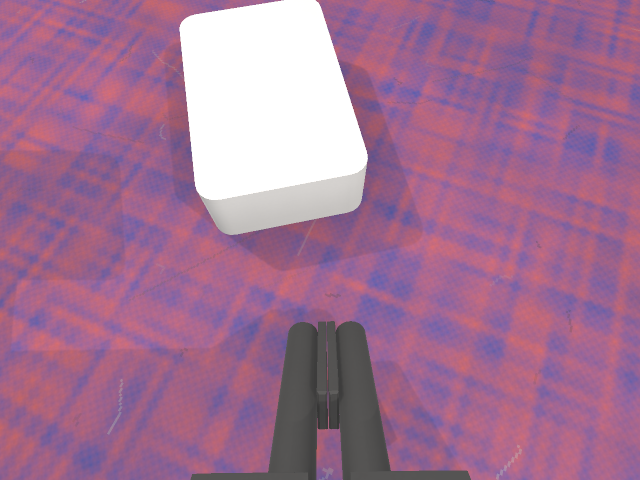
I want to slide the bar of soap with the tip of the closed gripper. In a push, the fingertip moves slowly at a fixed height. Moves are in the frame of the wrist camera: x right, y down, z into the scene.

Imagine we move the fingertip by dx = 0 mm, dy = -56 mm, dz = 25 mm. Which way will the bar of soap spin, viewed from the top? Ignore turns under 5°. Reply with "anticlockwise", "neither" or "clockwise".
anticlockwise

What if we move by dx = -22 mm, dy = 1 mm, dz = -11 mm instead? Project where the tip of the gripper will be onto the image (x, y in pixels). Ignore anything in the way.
(243, 351)

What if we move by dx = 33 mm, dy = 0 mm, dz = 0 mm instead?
(442, 336)

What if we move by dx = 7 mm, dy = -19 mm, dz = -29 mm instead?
(361, 281)
